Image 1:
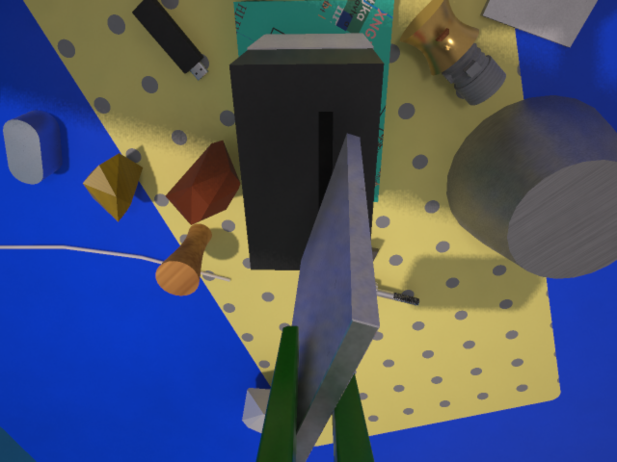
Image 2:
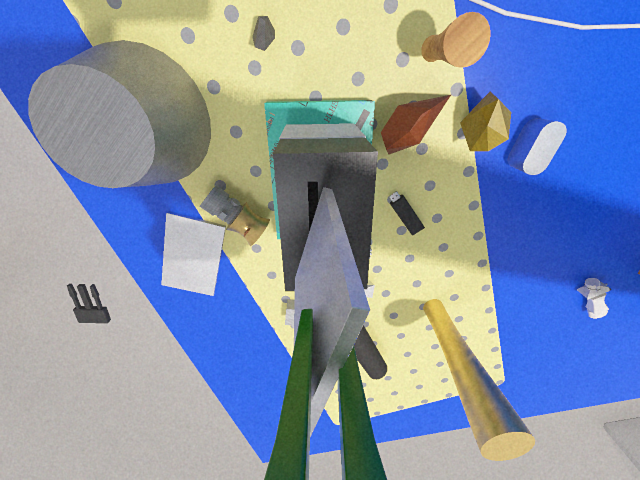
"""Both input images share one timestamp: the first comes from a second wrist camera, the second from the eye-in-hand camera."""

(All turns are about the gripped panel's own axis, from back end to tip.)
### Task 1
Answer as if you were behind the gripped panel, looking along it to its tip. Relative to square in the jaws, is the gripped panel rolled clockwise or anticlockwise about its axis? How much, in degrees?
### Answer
Clockwise, 17 degrees
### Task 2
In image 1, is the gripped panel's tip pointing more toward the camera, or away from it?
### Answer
Away
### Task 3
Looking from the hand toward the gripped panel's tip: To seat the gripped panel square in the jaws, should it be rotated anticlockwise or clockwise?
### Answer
Anticlockwise
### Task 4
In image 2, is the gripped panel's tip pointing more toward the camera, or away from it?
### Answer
Away
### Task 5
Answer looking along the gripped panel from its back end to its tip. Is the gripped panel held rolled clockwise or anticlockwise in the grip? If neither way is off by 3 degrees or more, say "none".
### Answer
Clockwise
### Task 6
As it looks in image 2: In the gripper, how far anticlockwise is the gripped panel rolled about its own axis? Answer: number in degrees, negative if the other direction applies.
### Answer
-17
